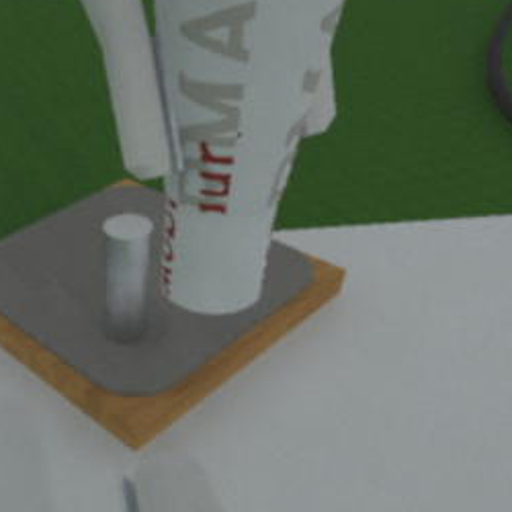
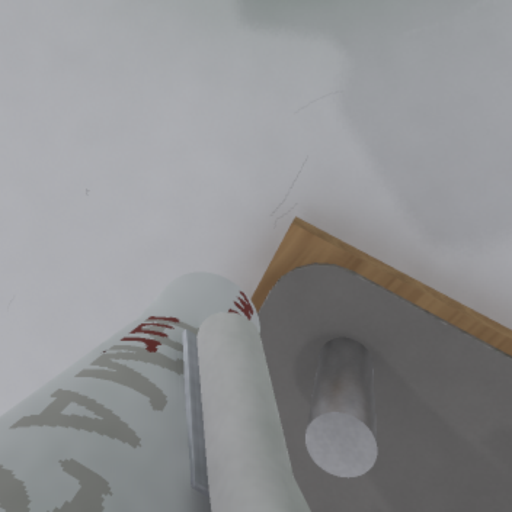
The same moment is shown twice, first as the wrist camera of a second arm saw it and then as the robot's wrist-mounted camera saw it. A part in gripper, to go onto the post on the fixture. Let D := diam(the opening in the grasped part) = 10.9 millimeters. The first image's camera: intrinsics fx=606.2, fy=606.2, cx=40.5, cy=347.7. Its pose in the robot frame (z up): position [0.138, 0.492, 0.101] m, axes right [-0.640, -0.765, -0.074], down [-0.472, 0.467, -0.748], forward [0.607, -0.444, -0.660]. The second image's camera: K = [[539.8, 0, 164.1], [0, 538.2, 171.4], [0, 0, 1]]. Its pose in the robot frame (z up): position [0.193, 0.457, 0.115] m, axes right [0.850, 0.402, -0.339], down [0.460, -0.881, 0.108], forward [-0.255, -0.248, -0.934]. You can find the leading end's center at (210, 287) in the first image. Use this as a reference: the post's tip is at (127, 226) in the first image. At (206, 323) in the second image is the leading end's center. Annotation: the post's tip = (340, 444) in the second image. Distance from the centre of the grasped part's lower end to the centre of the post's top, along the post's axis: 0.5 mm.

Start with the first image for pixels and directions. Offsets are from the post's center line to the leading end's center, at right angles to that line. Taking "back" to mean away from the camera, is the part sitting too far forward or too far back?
too far forward

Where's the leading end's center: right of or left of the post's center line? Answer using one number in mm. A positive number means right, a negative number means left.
15.9

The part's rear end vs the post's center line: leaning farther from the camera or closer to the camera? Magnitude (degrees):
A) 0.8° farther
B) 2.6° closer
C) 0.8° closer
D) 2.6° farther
D
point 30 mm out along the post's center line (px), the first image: (131, 72)
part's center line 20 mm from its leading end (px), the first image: (223, 177)
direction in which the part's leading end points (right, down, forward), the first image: [0.07, 0.78, 0.63]
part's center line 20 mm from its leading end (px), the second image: (164, 391)
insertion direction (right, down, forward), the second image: [0.34, -0.11, 0.93]
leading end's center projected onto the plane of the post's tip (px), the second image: (207, 321)
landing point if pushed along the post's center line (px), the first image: (209, 289)

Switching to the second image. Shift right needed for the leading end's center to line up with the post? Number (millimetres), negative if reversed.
23.8

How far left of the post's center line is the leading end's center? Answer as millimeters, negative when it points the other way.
23.8
